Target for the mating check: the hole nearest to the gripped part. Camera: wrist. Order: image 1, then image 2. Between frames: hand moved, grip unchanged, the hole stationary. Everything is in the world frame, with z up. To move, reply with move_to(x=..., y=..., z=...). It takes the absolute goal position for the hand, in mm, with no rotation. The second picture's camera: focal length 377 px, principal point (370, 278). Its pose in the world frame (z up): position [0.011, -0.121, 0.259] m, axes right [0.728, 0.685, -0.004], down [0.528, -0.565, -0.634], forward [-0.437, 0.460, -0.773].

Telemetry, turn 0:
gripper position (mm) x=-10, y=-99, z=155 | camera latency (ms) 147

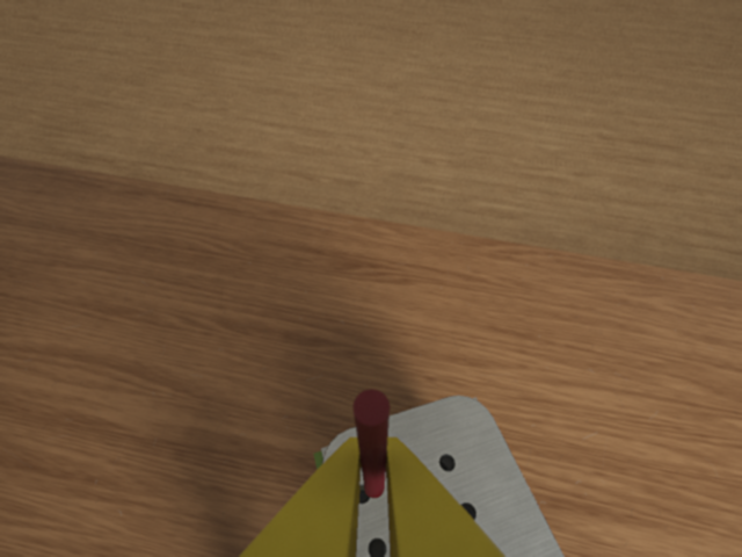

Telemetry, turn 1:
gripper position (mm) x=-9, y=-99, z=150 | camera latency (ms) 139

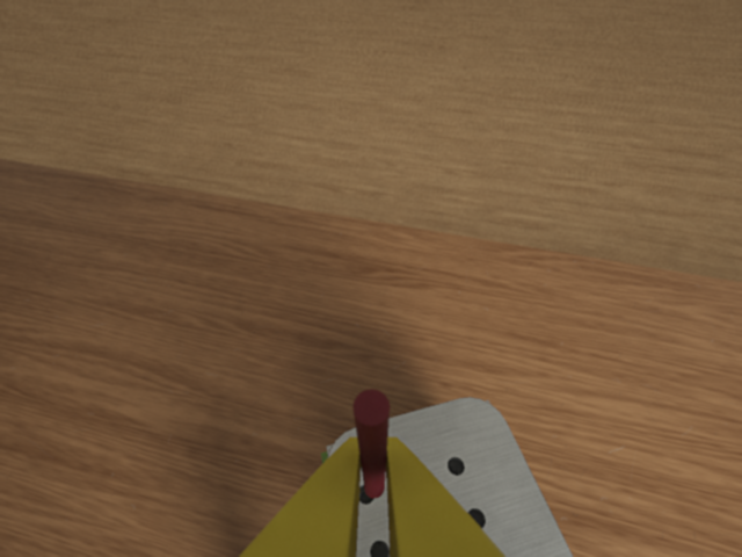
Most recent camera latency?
139 ms

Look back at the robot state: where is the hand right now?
x=-9, y=-99, z=150
